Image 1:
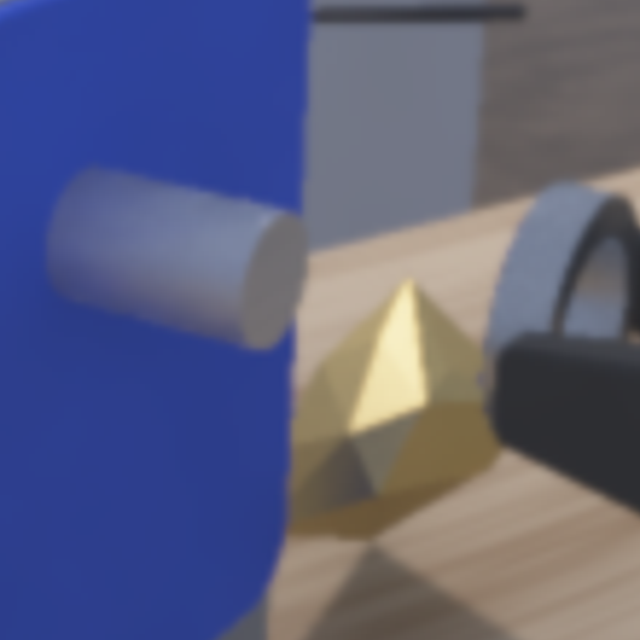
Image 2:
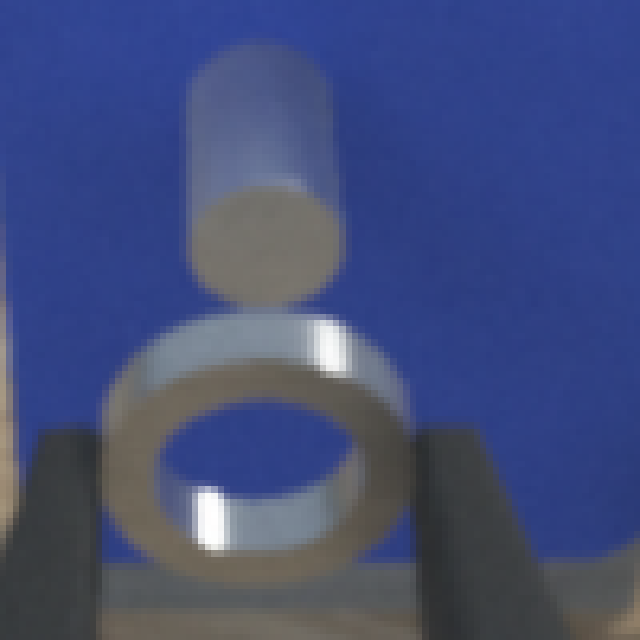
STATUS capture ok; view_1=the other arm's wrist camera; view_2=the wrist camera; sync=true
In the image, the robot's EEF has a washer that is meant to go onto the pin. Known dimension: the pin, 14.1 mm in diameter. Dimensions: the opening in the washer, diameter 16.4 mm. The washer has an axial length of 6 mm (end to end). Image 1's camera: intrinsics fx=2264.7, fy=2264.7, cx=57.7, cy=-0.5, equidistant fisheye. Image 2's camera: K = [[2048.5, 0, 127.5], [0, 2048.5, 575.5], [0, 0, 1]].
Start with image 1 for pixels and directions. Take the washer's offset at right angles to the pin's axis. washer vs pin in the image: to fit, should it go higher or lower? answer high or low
low

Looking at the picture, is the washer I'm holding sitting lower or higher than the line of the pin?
higher

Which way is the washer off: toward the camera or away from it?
Toward the camera, 3.5 mm.
